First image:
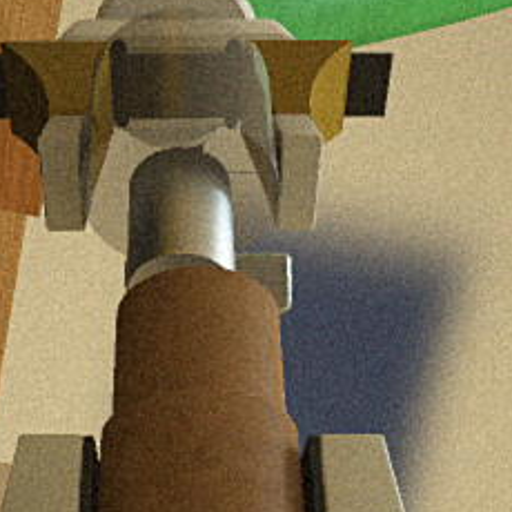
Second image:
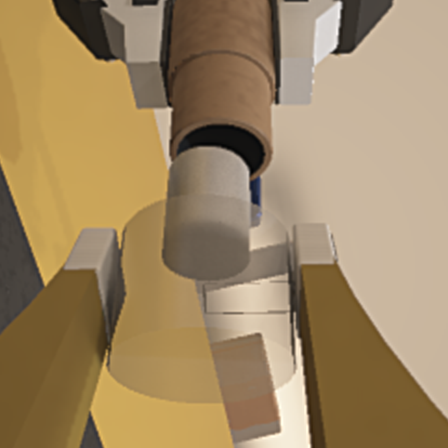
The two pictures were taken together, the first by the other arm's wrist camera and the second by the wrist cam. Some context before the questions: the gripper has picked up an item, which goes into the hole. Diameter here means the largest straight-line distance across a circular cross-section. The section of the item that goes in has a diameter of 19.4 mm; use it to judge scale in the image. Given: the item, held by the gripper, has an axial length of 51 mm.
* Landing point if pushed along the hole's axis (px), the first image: (181, 336)
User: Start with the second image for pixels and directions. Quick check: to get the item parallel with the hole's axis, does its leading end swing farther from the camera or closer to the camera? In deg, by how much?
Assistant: 1 deg closer
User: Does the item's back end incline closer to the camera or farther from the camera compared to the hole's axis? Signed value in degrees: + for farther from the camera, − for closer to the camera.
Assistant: -1
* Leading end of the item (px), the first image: (181, 289)
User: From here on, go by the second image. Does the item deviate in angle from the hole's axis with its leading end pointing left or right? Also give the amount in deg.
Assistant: 1 deg right
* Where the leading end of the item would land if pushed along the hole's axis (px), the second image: (209, 142)
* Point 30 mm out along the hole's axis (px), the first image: (194, 185)
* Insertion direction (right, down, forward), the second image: [-0.02, -0.85, 0.53]
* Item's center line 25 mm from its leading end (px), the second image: (206, 259)
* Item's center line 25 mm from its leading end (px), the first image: (179, 187)
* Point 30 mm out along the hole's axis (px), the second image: (220, 253)
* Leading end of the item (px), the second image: (209, 173)
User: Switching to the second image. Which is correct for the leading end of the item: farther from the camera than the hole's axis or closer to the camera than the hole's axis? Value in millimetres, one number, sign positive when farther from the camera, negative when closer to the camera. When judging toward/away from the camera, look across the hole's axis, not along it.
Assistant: -4.7
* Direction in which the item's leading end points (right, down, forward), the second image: [-0.02, -0.84, 0.54]
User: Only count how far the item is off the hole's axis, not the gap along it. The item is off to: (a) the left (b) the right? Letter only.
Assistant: a
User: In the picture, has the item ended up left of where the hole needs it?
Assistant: Yes
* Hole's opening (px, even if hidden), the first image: (197, 318)
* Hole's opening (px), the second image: (221, 155)
